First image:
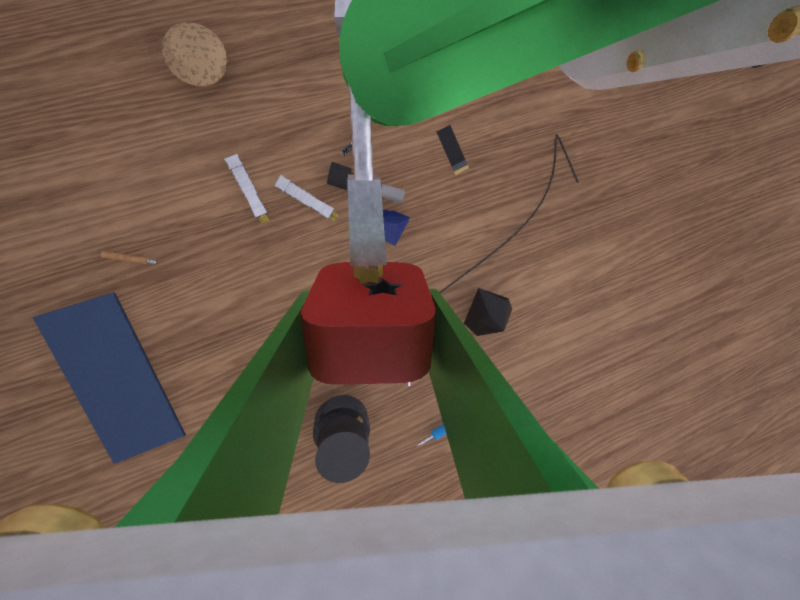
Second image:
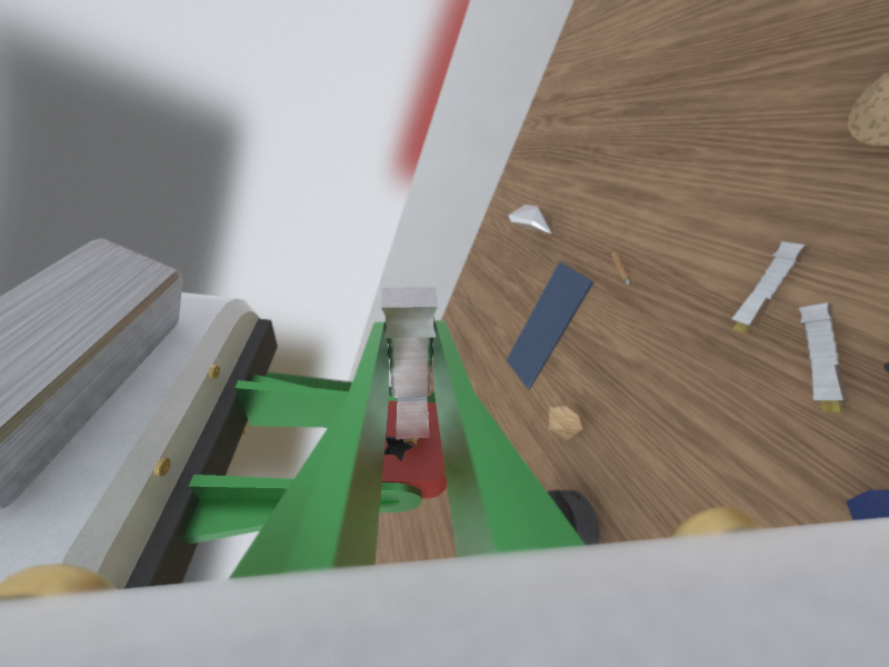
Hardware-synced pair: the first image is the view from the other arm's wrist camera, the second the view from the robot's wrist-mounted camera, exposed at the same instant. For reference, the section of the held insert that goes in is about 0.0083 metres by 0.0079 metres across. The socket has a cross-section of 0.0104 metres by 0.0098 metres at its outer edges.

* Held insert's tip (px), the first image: (368, 278)
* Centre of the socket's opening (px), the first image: (382, 287)
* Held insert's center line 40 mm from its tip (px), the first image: (360, 113)
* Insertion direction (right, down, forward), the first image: [-0.02, 0.89, 0.45]
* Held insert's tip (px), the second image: (413, 435)
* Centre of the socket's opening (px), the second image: (397, 445)
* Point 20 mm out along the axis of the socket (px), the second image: (397, 416)
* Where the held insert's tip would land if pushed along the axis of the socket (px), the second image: (413, 436)
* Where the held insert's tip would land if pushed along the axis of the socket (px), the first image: (368, 279)
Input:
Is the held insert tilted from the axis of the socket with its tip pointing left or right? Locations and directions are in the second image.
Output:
Right
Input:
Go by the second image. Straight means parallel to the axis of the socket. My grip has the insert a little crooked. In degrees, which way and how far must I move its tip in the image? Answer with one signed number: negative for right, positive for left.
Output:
2°
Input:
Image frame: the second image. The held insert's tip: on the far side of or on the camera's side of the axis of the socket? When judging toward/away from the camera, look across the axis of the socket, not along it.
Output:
Far side
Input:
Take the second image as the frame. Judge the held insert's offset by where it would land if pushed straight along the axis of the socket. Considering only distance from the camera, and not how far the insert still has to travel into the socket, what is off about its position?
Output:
It is too far from the camera
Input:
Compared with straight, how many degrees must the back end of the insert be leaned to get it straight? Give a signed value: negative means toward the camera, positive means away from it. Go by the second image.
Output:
-2°
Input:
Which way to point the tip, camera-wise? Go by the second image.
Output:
Away from the camera.
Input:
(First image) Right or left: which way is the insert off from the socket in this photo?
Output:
It's off to the left.
